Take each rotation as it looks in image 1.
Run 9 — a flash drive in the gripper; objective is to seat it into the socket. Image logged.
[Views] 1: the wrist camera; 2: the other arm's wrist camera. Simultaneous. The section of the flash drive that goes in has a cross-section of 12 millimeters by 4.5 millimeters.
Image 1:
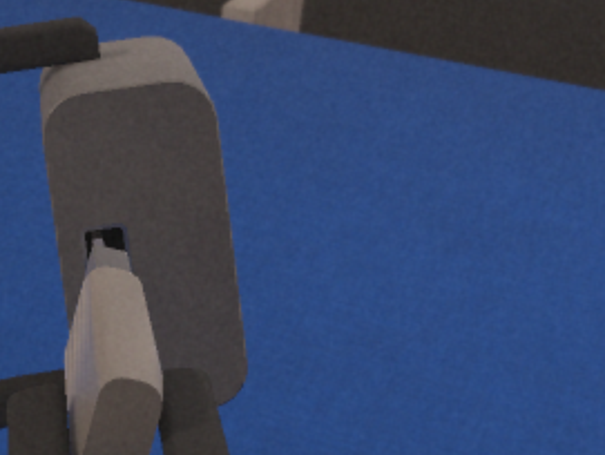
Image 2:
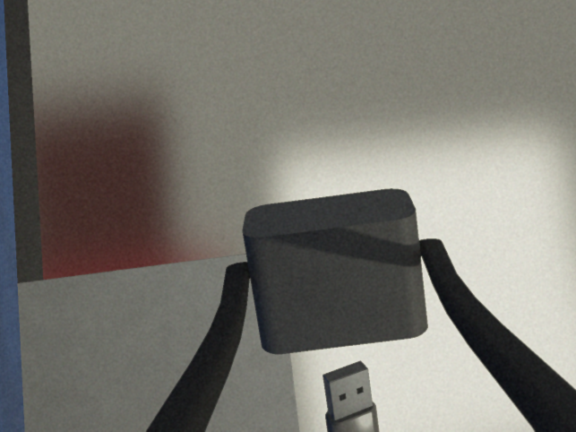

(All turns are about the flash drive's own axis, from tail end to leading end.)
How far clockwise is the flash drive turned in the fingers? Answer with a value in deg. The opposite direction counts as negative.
22
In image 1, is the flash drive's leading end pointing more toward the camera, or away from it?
away
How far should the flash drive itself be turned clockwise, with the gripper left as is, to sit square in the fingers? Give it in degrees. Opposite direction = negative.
-22
